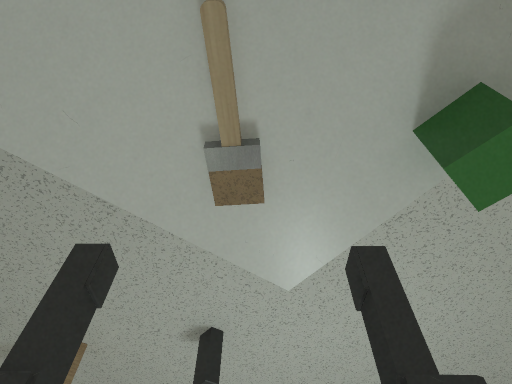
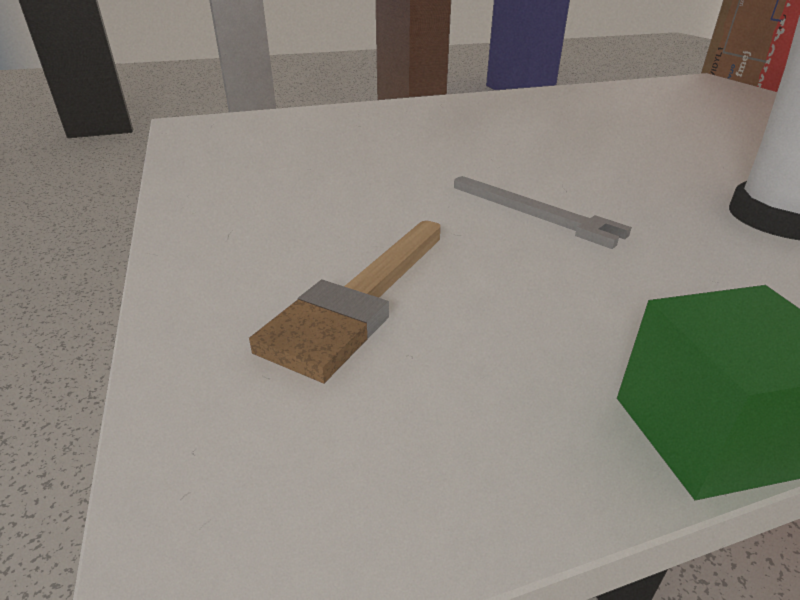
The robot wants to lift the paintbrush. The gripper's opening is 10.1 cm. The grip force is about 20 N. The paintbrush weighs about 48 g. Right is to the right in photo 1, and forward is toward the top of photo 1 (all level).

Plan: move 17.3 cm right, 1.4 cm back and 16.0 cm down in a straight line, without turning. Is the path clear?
No
